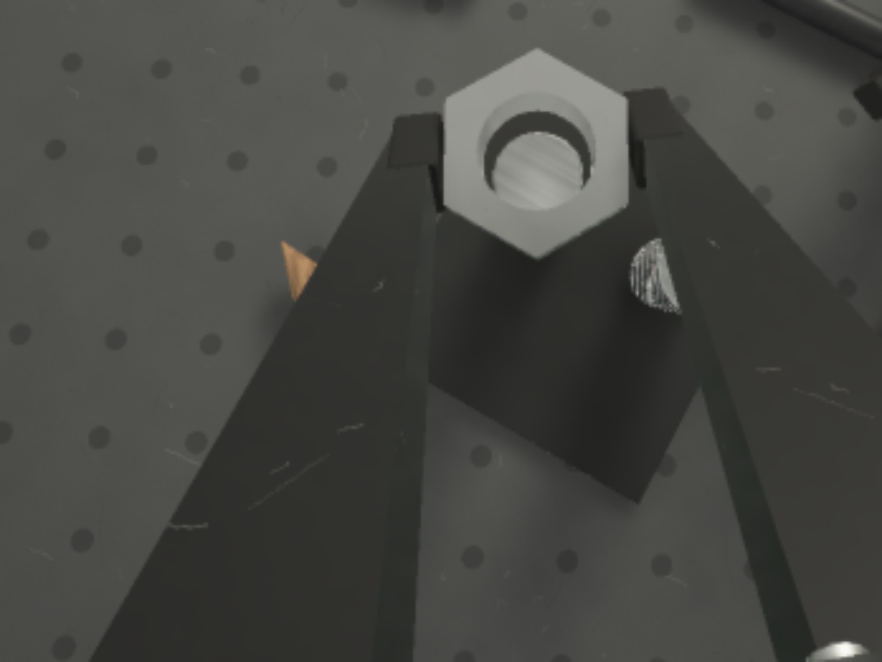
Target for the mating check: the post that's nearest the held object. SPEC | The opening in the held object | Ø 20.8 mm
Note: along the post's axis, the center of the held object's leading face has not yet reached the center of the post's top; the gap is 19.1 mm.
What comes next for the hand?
It's lined up and straight, so push it straight on.

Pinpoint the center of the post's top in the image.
[537, 175]

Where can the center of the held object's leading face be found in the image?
[537, 163]

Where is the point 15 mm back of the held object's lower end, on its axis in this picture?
[536, 152]

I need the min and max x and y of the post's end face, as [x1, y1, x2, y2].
[495, 134, 579, 218]

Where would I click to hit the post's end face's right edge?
[580, 176]

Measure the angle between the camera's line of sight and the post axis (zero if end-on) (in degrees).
7 degrees

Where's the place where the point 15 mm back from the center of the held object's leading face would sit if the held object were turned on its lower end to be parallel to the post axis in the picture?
[536, 152]

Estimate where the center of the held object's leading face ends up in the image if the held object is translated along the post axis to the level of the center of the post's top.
[539, 175]
